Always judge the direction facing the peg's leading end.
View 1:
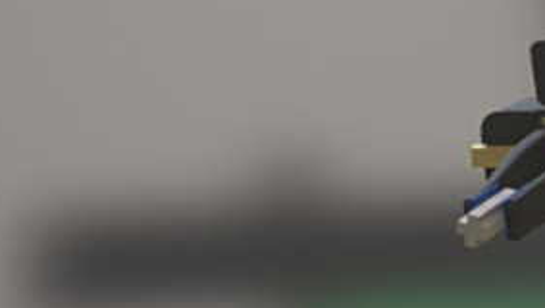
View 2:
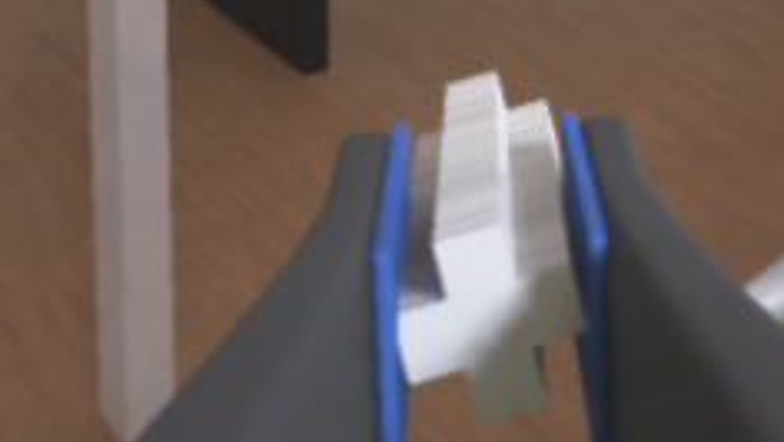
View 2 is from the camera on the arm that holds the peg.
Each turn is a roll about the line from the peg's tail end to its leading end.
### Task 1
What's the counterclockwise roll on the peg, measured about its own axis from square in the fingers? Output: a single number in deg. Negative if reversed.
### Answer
-12.5

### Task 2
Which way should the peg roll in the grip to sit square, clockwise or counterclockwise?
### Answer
counterclockwise
